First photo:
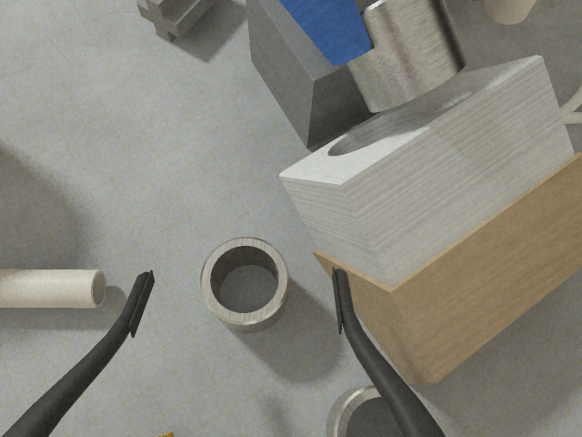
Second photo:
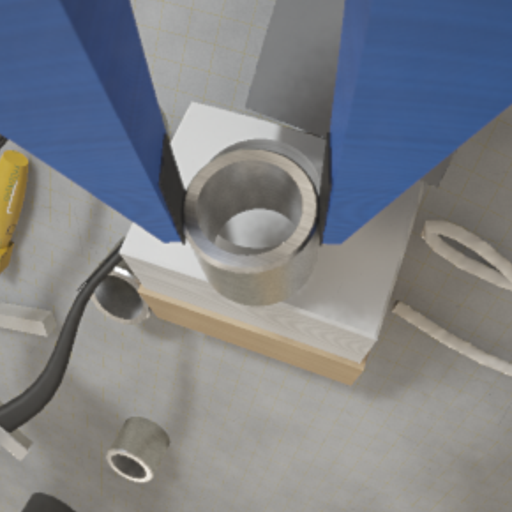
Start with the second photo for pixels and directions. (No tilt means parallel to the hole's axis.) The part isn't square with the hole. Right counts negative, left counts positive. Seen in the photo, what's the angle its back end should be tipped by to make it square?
-2°

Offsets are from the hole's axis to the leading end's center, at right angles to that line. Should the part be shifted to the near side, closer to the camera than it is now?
No

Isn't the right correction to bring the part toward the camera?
No
